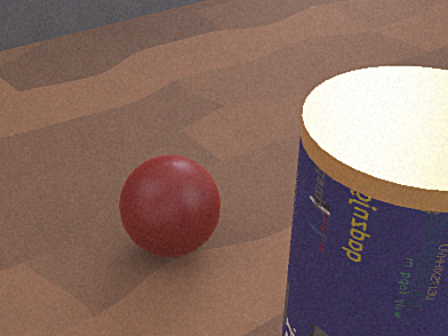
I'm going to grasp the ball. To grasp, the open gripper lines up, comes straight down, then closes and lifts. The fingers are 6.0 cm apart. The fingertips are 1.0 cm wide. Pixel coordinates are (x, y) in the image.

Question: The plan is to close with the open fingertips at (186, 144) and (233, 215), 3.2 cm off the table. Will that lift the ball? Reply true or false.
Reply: false
